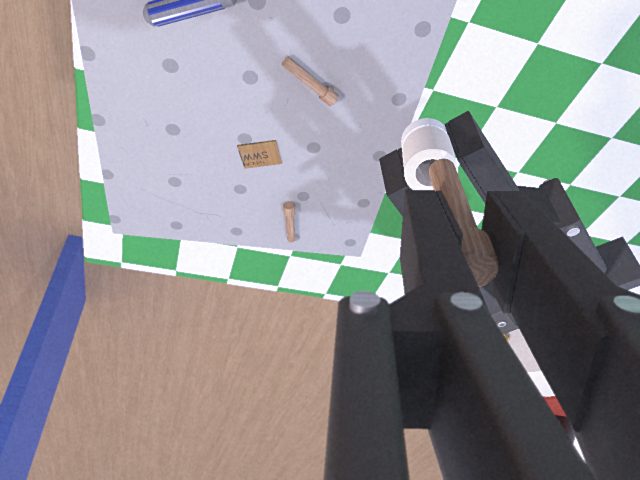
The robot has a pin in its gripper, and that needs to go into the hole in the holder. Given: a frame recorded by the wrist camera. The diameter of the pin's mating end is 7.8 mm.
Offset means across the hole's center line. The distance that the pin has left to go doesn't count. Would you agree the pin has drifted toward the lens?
Yes
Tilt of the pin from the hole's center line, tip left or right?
left
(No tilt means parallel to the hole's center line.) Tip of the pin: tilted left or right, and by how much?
Left by 3°
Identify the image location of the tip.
(442, 170)
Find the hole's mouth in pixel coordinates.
(431, 173)
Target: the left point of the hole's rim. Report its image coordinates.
(415, 176)
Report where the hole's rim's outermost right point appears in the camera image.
(446, 169)
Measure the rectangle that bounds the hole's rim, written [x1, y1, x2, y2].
[415, 159, 447, 186]
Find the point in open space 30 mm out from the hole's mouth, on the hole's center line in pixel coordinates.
(441, 229)
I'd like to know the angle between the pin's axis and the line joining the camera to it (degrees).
31 degrees
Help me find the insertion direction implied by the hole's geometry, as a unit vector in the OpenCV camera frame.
[0.07, -0.60, 0.80]
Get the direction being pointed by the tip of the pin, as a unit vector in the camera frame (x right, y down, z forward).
[0.02, -0.59, 0.81]
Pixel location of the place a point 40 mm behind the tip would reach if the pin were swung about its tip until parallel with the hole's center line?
(460, 254)
